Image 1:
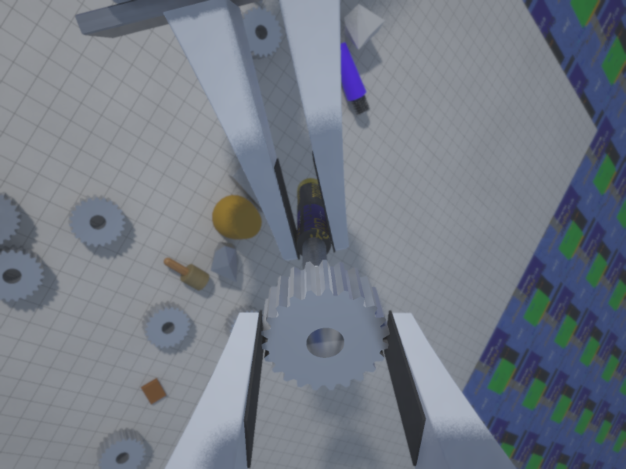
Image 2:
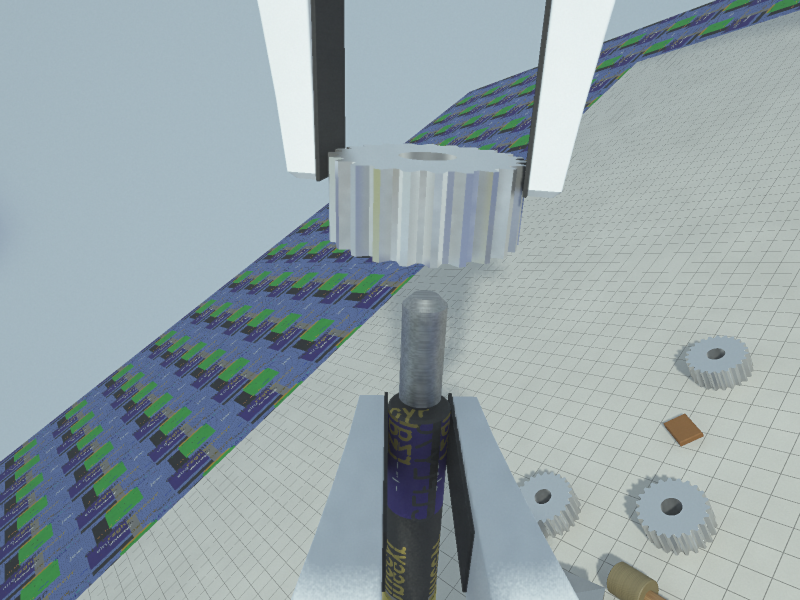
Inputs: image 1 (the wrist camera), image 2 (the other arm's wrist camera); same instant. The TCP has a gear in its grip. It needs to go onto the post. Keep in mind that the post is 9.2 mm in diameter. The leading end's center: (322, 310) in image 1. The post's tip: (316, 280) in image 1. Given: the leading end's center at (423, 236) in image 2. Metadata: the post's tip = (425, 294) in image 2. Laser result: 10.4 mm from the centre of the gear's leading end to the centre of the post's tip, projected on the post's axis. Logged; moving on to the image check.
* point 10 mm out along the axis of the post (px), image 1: (317, 297)
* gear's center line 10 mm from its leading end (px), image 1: (324, 330)
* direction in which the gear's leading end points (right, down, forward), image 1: [-0.03, -0.45, 0.89]
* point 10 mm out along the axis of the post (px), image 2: (428, 246)
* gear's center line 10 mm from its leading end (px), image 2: (425, 186)
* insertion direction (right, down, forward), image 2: [-0.03, 0.92, 0.40]
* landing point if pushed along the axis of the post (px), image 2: (420, 285)
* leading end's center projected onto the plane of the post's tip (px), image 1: (321, 292)

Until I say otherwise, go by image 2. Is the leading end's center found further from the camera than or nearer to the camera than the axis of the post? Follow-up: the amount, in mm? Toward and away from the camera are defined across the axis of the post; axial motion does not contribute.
further, 5 mm
